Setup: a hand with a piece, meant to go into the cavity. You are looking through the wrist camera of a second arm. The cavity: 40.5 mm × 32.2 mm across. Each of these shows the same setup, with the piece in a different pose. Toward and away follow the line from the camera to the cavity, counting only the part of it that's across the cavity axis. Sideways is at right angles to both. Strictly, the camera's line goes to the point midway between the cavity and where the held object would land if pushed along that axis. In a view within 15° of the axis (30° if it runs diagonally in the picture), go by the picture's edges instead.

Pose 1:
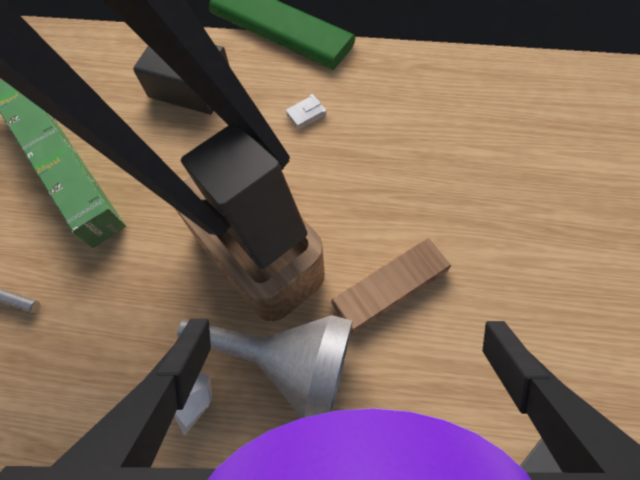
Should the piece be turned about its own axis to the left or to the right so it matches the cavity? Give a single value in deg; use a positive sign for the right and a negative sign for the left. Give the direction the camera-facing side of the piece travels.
1.2
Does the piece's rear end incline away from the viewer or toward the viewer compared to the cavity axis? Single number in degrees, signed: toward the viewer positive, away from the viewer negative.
-13.2
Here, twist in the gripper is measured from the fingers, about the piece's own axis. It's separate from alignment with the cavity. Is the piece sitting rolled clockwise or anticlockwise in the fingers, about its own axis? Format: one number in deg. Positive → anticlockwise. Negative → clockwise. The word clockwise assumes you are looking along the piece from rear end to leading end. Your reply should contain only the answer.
-13.6
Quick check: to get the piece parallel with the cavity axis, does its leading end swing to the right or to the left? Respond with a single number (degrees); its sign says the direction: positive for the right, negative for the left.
-6.1

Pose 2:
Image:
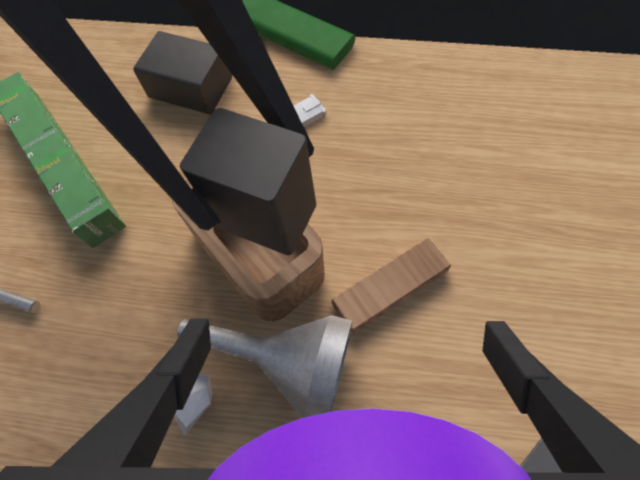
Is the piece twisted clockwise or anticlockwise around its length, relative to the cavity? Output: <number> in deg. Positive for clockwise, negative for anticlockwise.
-25.9
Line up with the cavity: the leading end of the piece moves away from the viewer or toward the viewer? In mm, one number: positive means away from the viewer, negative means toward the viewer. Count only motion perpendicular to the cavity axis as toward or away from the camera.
5
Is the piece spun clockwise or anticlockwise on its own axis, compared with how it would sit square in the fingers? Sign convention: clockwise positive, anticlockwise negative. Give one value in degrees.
-25.9
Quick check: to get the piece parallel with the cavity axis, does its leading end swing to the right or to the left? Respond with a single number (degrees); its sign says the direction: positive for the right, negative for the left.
-2.0
